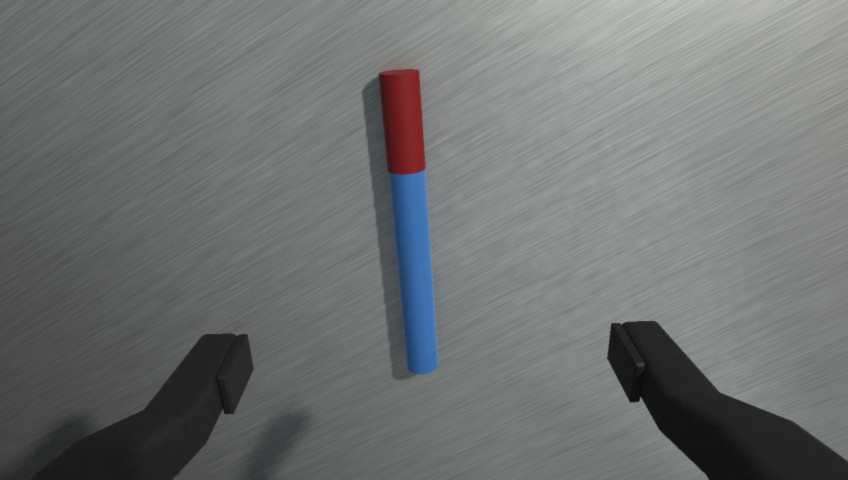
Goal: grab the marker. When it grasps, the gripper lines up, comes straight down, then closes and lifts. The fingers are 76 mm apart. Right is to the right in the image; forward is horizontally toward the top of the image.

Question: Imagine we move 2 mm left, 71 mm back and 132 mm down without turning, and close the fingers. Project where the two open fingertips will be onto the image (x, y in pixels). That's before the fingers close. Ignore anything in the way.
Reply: [341, 318] and [501, 314]

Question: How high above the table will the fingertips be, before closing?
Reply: 8 mm

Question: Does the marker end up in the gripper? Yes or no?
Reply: Yes

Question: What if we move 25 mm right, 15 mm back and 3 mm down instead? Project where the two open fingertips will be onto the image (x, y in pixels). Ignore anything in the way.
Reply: [370, 398] and [703, 388]

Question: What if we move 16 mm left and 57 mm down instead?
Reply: [249, 243] and [498, 236]

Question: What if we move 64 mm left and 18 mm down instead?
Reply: [5, 309] and [320, 300]

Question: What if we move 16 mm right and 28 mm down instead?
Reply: [340, 288] and [635, 279]

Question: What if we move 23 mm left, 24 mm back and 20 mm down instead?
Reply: [195, 385] and [484, 376]

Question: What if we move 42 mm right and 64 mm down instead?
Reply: [438, 234] and [678, 227]

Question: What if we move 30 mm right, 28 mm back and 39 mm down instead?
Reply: [399, 354] and [655, 346]

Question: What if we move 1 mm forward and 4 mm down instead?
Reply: [256, 335] and [602, 324]
